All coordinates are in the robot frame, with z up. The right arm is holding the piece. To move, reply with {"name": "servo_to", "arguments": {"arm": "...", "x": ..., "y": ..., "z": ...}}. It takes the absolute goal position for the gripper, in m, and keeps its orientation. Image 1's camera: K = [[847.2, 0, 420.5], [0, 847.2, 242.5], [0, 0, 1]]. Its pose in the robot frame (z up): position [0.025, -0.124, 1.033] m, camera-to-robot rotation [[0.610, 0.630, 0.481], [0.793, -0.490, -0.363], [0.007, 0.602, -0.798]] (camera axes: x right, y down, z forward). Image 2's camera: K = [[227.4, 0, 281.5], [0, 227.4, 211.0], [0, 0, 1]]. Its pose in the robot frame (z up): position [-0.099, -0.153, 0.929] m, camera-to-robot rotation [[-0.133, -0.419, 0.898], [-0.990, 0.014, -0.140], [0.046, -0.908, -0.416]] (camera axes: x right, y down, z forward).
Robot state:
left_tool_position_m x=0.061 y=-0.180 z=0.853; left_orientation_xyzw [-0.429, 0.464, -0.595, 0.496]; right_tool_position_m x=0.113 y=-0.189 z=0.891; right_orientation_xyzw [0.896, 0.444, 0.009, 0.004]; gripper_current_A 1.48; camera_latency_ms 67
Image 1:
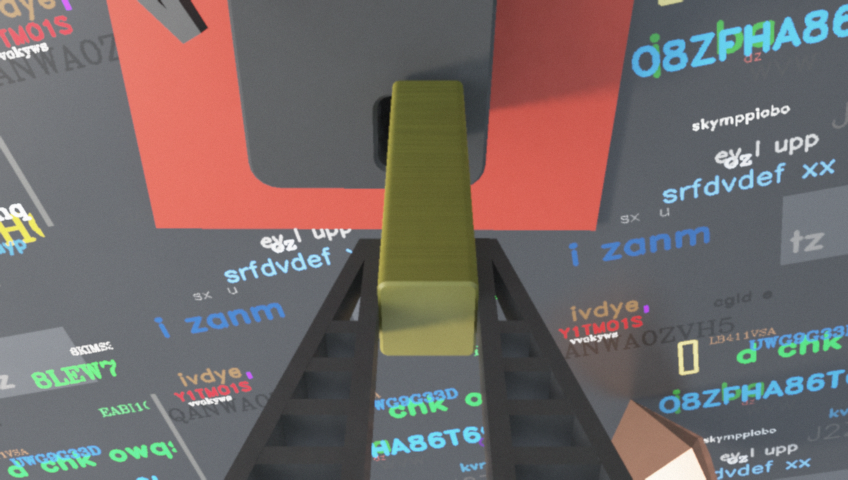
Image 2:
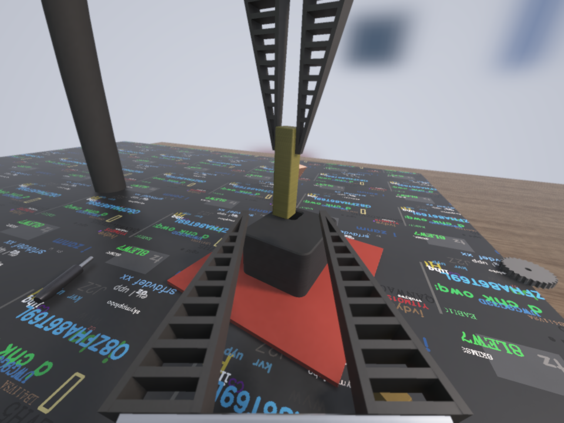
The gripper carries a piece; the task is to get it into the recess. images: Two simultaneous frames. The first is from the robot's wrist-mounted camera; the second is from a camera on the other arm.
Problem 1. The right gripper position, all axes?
x=0.113 y=-0.189 z=0.891
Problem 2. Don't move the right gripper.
{"name": "servo_to", "arguments": {"arm": "right", "x": 0.113, "y": -0.189, "z": 0.891}}
